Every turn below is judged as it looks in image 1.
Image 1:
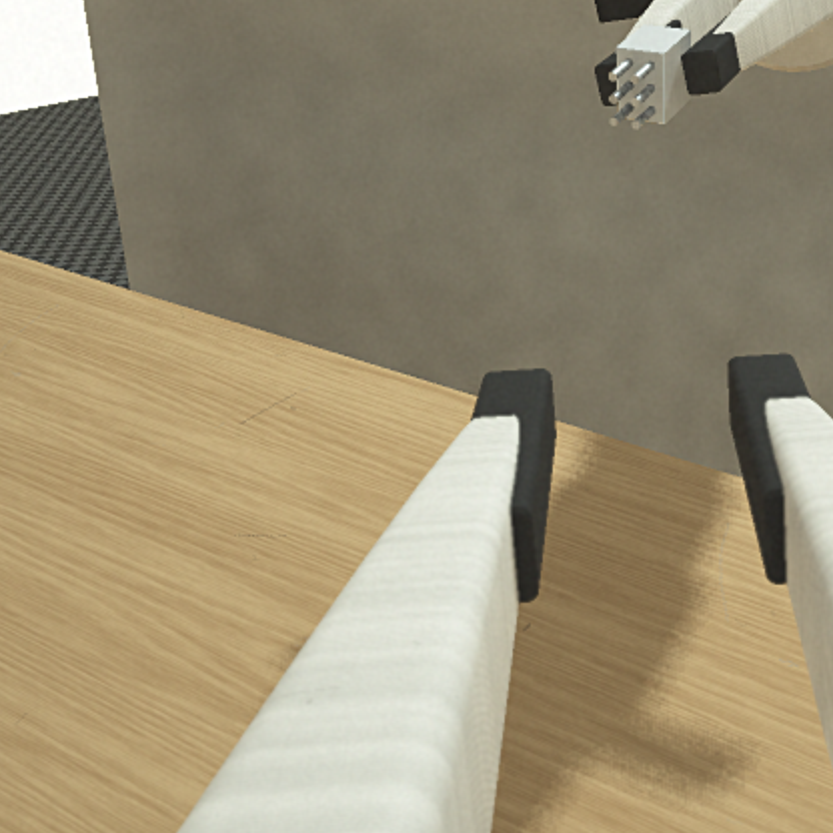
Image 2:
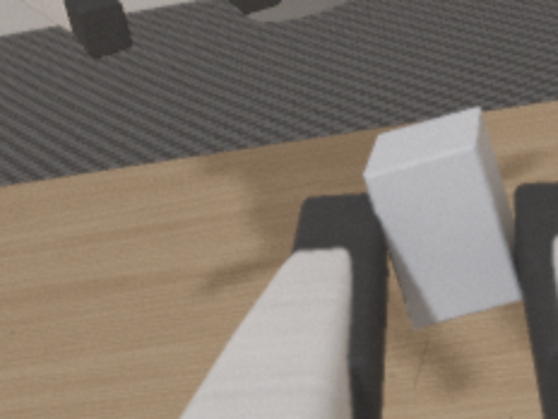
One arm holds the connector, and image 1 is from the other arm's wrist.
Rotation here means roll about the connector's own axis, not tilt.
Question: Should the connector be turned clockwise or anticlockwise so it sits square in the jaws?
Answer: anticlockwise

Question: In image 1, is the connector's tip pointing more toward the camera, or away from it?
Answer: toward

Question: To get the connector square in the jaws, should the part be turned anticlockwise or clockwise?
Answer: anticlockwise
